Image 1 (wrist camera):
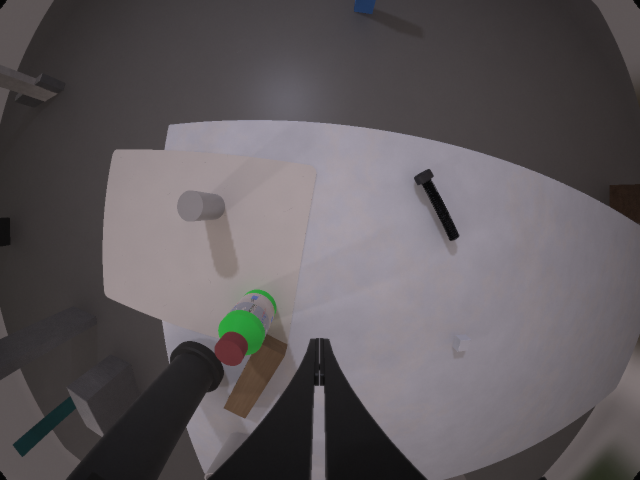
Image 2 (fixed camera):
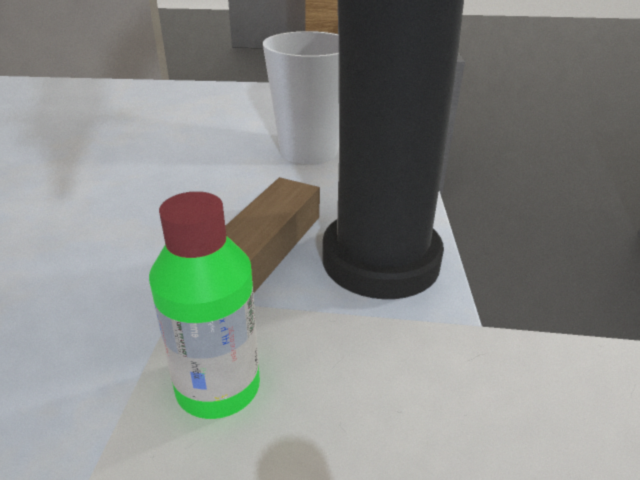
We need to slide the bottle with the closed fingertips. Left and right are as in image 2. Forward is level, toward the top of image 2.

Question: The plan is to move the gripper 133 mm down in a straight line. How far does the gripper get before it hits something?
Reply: All the way
